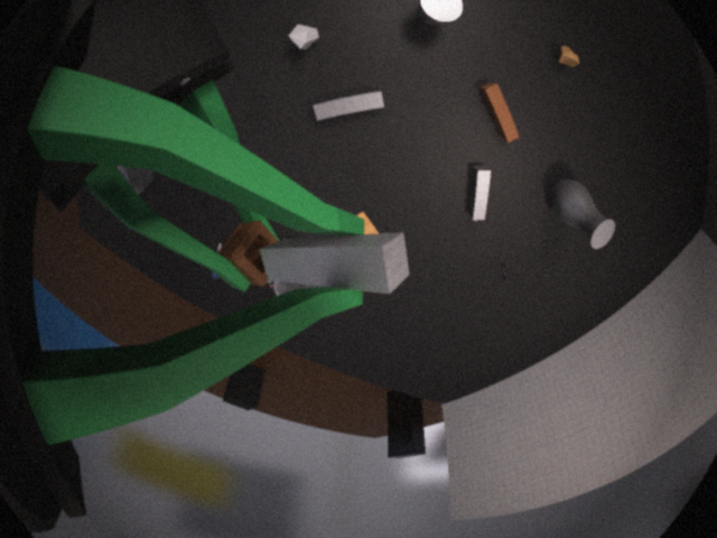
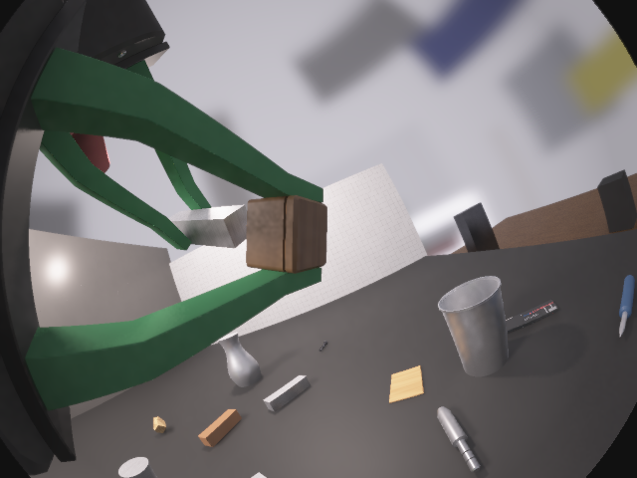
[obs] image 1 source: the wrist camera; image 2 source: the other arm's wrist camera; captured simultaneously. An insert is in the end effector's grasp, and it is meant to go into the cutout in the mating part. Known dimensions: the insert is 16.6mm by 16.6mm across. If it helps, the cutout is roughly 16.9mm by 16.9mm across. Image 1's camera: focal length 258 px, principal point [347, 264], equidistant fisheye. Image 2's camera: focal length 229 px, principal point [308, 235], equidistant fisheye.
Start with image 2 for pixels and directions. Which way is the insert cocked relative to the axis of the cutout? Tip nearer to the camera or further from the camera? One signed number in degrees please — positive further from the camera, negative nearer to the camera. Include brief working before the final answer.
Tip at [239, 226]
50 mm back along its center line: [188, 226]
If it were straight, that would be at [188, 226]
The difference has a component of 0.1 px further from the camera
At about 1.23 px/mm, that's 0.1 / 1.23 = 0.1 mm
Its rear end leans asin(0.1 / 50) = 0° that way
Answer: 0

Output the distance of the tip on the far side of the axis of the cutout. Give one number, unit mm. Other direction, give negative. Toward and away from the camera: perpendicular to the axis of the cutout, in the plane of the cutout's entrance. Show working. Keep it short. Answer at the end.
Image 2: tip at [239, 226], cutout at [267, 233]
Image 1: tip at [276, 258], cutout at [260, 253]
Let g be the gap along the axis, d the offset away from image 2's camera, and s the offset downward in image 2
s ≈ -3.6 mm
In image 2 it looks 14.3 mm out along the axis: 0.78 g - 0.63 d - 0.01 s = 14.3
In image 1 it looks 8.0 mm out along the axis: 0.54 g + 0.63 d + 0.56 s = 8.0
Solving: g = 18.4 mm, d = 0.1 mm
Answer: +0.1

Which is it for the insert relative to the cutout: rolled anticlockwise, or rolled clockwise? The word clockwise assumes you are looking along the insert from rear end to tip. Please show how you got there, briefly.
Across its tip, its midline runs from [234, 211] to [245, 240]
Matched to the cutout, that would run from [240, 209] to [239, 242]
So it's rolled about 30° clockwise
Answer: Clockwise

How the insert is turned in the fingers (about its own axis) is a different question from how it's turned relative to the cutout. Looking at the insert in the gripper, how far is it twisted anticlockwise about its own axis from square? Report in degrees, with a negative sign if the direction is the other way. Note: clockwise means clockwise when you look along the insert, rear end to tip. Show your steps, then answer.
Across its tip, its midline runs from [234, 211] to [245, 240]
Square in the fingers, that would run from [230, 215] to [248, 236]
So it's rolled about 21° anticlockwise
Answer: +21

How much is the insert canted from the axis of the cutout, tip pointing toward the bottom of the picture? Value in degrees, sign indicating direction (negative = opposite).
0

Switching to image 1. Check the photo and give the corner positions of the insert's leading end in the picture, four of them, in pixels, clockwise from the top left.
[259, 248], [283, 238], [291, 267], [268, 279]

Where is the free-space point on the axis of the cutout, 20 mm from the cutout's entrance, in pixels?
[281, 253]

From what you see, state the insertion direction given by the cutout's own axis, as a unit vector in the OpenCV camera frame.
[-0.79, -0.03, 0.62]

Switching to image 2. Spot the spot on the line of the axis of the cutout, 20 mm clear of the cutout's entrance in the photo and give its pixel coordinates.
[237, 233]

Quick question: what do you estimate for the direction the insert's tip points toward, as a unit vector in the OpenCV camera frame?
[0.88, 0.02, -0.48]

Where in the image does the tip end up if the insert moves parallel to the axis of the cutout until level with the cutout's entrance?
[267, 226]

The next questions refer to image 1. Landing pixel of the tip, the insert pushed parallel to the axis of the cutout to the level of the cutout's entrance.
[257, 258]
